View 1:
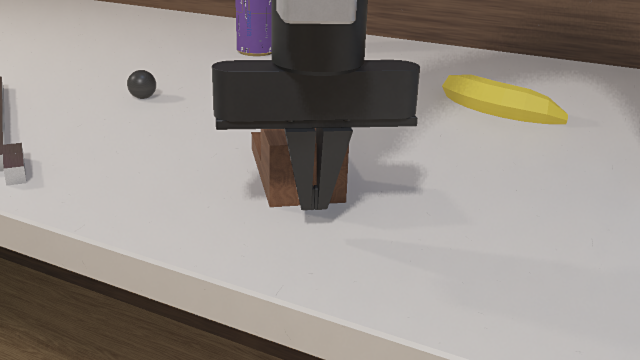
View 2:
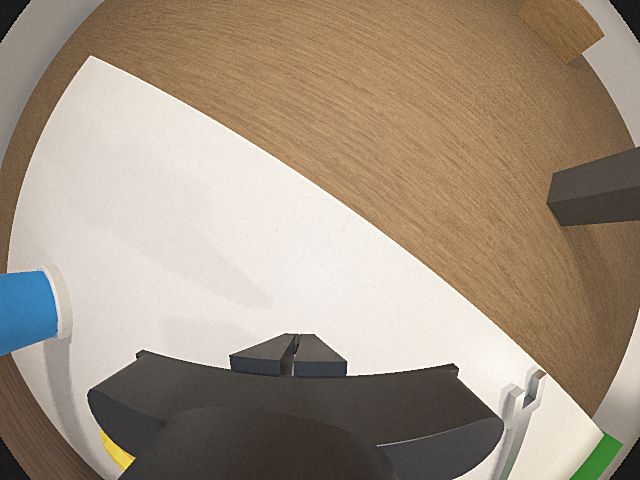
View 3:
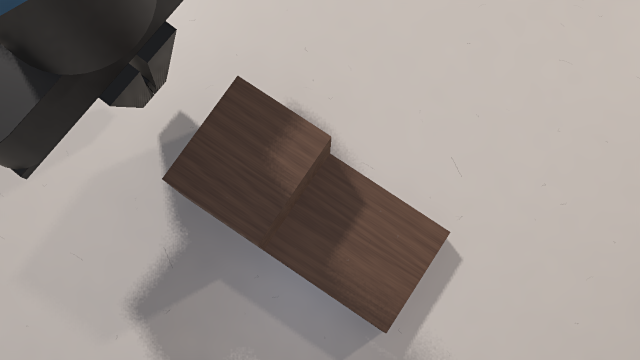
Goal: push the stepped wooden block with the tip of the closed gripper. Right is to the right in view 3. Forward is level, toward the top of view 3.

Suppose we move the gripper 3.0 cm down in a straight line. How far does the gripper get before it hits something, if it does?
About 1.8 cm
